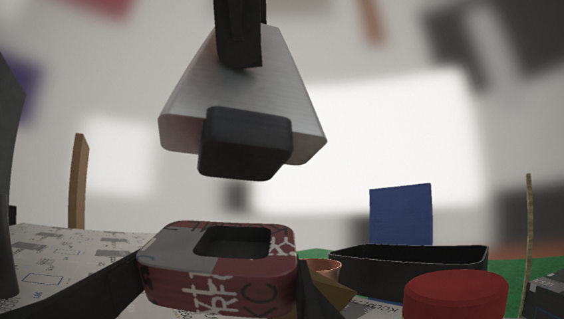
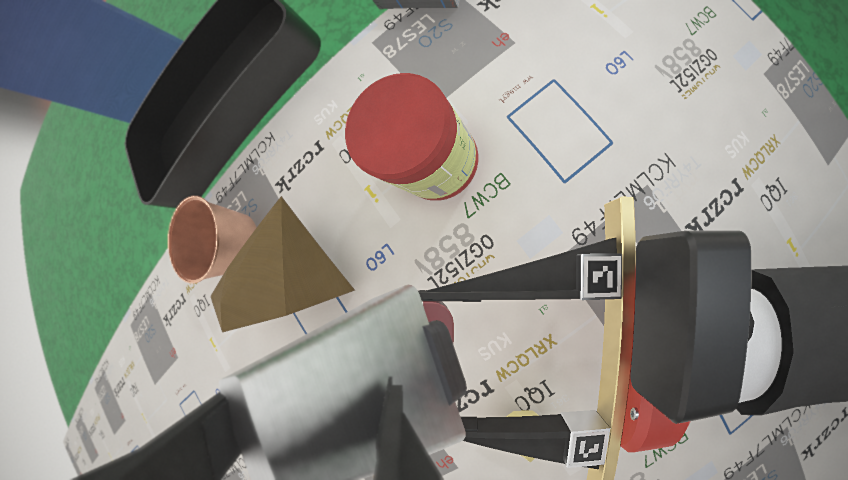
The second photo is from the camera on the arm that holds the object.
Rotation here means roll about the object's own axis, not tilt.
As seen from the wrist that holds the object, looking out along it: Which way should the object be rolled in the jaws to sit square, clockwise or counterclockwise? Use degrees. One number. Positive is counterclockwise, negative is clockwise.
-22.4

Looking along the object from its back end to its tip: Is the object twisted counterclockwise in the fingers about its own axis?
Yes

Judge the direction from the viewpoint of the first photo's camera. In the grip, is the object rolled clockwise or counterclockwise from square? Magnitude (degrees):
Clockwise, 22.4 degrees

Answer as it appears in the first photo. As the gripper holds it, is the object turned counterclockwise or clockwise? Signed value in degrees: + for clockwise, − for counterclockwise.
22.4
